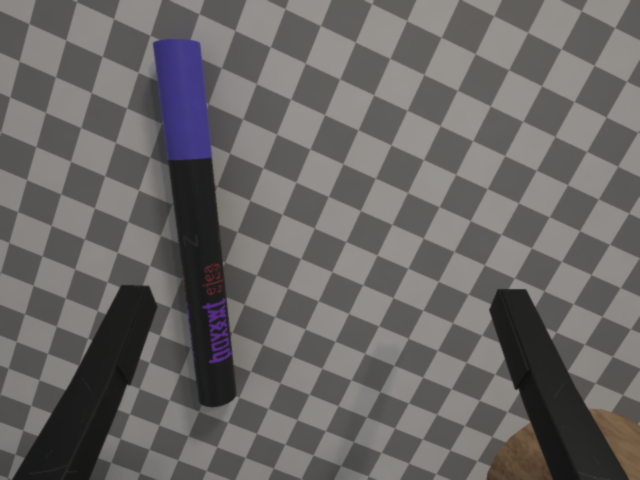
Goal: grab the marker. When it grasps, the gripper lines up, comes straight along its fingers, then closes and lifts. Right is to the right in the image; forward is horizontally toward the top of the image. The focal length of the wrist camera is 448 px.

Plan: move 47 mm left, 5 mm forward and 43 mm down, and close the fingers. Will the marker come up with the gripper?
Yes.
